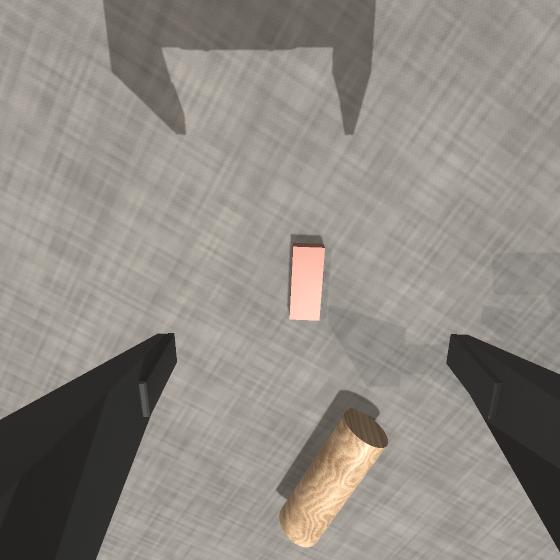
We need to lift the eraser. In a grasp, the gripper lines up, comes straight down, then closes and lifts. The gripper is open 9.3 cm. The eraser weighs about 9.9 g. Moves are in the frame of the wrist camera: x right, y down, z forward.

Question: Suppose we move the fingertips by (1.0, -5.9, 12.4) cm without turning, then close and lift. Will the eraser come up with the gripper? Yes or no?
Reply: No

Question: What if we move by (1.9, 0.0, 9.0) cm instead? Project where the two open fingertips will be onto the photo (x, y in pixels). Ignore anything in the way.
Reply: (251, 320) and (414, 320)

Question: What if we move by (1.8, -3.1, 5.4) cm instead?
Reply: (244, 263) and (437, 263)

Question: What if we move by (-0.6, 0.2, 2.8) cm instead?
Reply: (179, 340) and (404, 341)

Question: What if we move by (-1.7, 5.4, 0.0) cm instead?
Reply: (127, 504) and (398, 506)

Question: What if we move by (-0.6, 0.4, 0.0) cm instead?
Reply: (158, 357) and (430, 359)

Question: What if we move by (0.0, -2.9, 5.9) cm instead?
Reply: (207, 268) and (396, 269)

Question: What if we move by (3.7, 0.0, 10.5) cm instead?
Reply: (282, 317) and (435, 318)

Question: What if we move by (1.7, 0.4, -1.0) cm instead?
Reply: (220, 366) and (514, 368)
